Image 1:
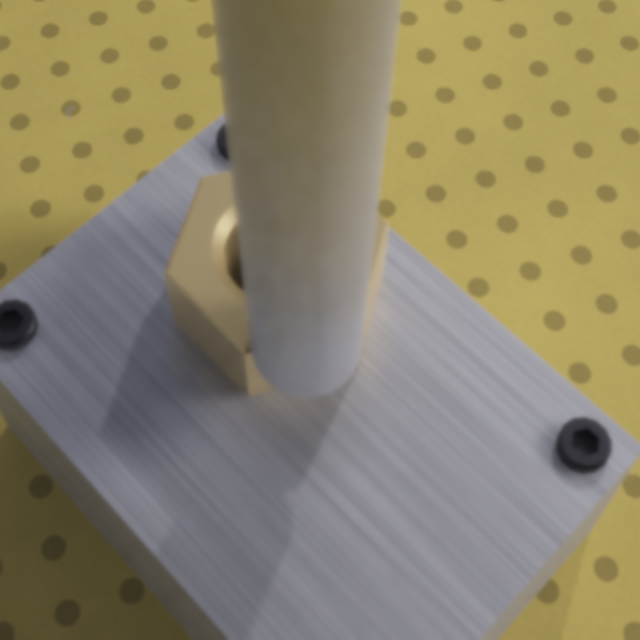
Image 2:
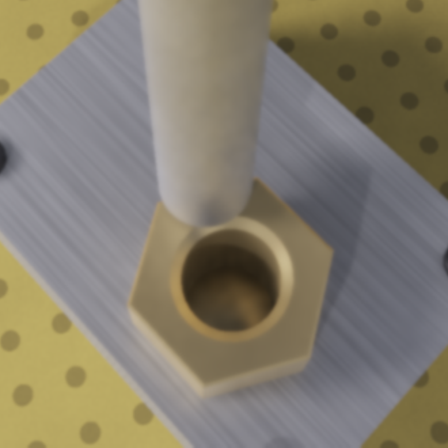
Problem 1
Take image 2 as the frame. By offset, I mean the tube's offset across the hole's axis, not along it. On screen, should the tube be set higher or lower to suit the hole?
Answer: lower
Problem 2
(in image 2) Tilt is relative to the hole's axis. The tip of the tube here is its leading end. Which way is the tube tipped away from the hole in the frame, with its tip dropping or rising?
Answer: dropping
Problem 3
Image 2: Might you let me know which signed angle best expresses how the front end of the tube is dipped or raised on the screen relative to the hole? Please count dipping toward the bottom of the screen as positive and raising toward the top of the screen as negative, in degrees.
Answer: +4.0°
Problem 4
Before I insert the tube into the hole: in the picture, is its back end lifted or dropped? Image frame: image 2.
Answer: Lifted
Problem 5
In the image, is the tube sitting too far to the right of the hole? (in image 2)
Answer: No
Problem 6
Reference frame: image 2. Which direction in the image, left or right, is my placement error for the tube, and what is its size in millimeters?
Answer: Left, 3.5 mm
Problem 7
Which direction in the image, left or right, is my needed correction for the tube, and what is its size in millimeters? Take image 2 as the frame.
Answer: Right, 3.5 mm
